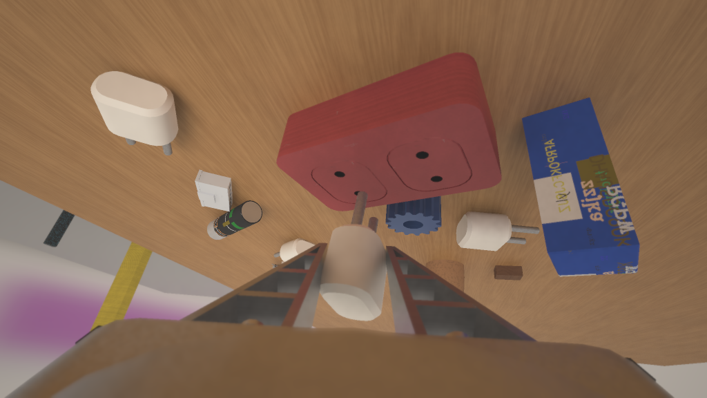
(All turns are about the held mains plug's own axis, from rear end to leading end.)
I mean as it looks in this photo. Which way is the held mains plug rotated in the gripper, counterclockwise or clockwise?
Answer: counterclockwise
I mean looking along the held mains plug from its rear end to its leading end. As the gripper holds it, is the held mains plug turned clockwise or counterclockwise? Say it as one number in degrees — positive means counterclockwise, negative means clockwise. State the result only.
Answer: +18
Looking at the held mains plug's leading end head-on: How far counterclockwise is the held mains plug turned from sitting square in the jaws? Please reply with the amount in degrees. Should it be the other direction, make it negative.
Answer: -18
